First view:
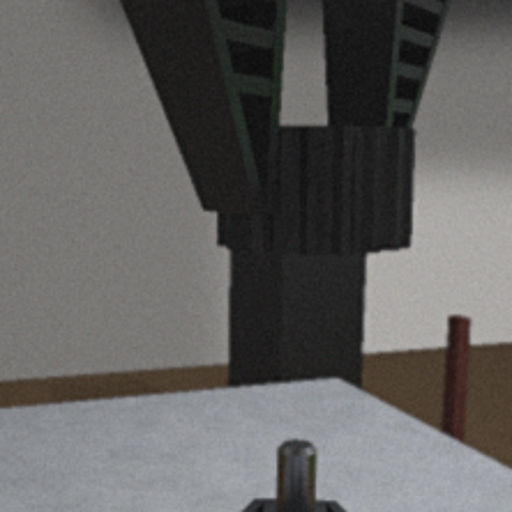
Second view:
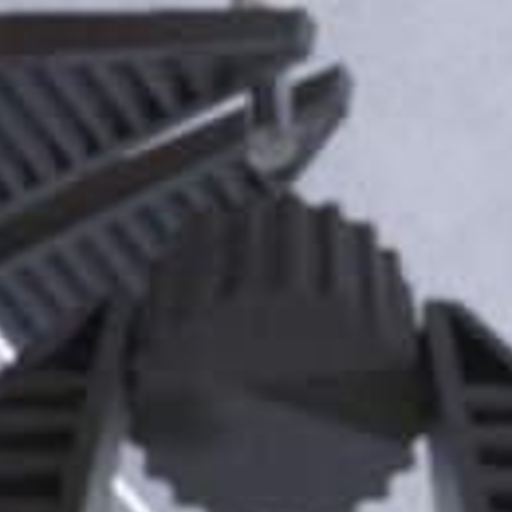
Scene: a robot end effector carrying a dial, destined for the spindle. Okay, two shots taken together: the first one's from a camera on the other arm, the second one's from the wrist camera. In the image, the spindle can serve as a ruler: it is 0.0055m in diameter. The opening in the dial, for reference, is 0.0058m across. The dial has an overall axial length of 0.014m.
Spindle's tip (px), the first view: (297,444)
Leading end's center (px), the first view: (313,243)
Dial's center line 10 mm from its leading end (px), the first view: (314,164)
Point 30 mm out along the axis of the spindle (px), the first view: (303,221)
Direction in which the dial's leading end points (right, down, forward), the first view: [0.00, 0.98, 0.18]
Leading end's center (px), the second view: (278,309)
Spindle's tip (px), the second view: (271,151)
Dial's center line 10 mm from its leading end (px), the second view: (276,381)
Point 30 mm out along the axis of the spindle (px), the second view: (278,313)
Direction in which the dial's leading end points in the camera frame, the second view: [0.01, -0.34, 0.94]
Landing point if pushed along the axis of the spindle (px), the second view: (272,164)
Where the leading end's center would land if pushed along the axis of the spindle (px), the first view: (307,446)
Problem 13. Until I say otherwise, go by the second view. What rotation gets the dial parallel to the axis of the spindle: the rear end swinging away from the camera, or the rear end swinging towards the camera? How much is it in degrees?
0°
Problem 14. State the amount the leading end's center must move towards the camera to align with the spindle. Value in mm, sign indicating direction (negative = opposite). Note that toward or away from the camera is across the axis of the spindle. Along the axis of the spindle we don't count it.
1.6
